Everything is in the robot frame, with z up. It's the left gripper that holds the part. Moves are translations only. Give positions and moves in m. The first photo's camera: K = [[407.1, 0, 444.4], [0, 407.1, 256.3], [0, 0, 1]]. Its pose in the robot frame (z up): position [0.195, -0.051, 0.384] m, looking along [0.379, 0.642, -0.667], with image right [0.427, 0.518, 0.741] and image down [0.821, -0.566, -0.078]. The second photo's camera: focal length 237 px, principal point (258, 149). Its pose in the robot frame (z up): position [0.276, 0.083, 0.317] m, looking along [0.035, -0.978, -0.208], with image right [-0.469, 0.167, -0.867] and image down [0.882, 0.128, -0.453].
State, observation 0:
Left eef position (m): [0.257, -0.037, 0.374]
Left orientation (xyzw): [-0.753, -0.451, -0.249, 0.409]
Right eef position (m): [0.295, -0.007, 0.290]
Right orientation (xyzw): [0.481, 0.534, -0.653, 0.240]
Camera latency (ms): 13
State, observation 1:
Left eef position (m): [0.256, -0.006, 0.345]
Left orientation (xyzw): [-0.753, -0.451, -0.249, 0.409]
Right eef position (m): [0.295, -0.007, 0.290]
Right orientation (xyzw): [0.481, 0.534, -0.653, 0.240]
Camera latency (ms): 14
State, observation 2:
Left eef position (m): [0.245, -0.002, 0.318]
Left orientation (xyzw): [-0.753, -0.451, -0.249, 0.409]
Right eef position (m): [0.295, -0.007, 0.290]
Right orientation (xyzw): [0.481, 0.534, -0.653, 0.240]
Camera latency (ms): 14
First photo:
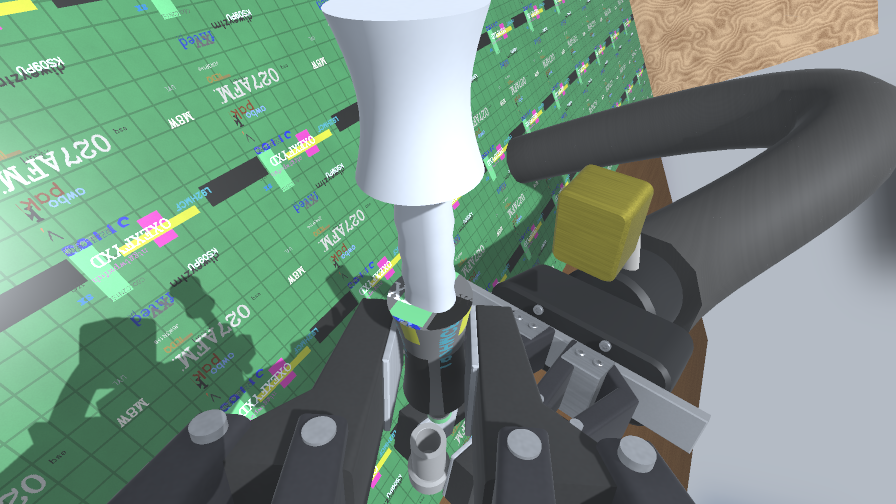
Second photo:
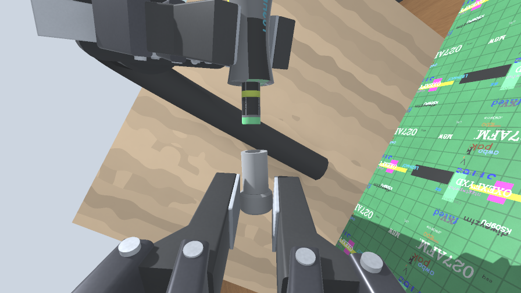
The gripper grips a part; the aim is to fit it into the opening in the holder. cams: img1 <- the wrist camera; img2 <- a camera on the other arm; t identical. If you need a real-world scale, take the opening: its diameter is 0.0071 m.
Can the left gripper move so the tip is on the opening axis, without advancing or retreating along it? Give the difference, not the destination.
[-0.001, -0.004, -0.001]
